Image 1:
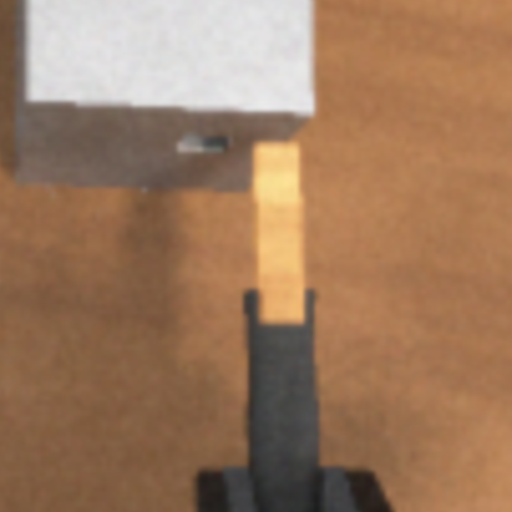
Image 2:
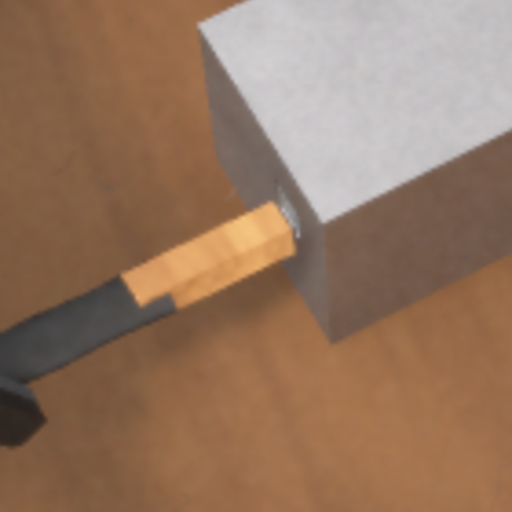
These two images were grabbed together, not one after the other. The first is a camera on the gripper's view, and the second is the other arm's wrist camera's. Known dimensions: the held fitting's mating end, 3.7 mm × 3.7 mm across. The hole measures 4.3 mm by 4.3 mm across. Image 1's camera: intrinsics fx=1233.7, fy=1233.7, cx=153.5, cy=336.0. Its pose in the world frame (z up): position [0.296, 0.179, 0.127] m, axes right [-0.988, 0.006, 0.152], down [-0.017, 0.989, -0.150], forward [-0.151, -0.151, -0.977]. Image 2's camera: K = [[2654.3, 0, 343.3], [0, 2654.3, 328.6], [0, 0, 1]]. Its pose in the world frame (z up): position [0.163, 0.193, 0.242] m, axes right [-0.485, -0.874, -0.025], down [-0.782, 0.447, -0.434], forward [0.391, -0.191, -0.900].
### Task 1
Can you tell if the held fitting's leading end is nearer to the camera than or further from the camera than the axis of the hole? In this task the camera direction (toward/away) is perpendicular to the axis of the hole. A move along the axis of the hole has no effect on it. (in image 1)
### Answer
nearer
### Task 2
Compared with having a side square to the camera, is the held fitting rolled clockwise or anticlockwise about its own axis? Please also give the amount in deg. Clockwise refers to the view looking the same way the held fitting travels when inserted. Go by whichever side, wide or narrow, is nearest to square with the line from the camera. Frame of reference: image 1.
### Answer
Unclear from this view: probably between 26.0° clockwise and 30.0° anticlockwise. A closer look or another angle would help.
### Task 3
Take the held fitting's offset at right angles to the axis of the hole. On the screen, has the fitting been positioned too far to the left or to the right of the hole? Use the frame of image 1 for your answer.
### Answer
It has been positioned too far to the right.
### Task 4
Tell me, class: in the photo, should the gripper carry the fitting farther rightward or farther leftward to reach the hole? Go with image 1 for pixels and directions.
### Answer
It should carry it farther leftward.
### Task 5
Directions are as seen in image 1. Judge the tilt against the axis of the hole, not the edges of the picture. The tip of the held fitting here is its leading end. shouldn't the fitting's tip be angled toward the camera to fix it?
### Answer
yes
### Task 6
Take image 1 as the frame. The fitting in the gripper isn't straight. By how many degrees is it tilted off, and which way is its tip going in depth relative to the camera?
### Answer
1.6°, tip away from the camera
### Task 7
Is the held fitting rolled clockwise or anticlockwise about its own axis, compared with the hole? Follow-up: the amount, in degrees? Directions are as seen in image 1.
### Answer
Unclear from this view: somewhere between 6.0° clockwise and 28.0° anticlockwise. A closer look or another angle would help.
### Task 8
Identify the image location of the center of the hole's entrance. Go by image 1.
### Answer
[205, 143]
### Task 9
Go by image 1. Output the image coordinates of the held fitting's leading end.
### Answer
[275, 151]
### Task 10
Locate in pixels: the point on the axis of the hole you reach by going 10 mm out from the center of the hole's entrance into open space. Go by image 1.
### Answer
[206, 247]
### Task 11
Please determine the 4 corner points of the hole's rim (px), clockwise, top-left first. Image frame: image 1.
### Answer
[187, 135], [232, 137], [223, 151], [179, 149]
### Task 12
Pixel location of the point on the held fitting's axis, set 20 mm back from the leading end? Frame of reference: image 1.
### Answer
[281, 374]
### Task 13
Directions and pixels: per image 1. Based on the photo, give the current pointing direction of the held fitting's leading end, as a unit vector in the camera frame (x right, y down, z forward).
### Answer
[-0.01, -0.98, 0.18]
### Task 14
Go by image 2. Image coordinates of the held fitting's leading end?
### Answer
[283, 226]
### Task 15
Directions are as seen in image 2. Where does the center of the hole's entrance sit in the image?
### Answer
[287, 209]
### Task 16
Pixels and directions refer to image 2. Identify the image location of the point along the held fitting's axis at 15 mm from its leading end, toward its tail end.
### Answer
[140, 296]
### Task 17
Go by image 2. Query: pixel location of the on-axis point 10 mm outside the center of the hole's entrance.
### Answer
[195, 255]
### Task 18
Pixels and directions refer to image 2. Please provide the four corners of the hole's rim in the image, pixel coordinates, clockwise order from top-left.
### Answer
[276, 182], [297, 216], [299, 237], [278, 203]
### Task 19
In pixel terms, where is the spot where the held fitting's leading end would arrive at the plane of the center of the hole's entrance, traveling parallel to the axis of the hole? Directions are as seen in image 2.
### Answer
[309, 214]
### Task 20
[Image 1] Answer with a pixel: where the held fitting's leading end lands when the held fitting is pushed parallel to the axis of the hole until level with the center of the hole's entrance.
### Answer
[274, 122]
